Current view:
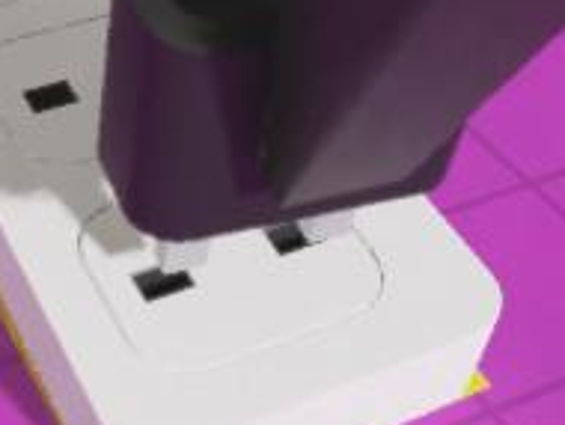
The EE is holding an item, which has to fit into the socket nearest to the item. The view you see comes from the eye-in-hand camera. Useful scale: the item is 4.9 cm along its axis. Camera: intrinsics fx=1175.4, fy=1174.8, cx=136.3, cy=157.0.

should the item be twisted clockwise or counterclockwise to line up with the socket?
counterclockwise
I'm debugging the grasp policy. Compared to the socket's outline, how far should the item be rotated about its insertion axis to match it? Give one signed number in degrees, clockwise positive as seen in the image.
-6°
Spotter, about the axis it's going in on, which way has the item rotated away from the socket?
Clockwise
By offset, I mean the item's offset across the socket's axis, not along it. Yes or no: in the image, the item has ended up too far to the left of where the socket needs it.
No
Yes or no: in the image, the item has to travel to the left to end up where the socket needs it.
Yes
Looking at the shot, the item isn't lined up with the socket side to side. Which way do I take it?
Left
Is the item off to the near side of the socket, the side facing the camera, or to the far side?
near
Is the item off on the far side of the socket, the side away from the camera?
No
